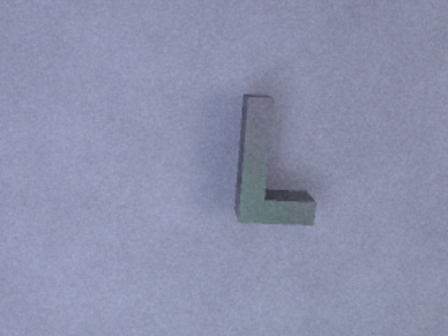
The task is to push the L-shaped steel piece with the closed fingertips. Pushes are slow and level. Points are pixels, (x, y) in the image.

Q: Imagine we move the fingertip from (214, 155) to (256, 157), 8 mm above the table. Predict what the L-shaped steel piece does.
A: It slides, and turns clockwise by about 20° (seen from above).
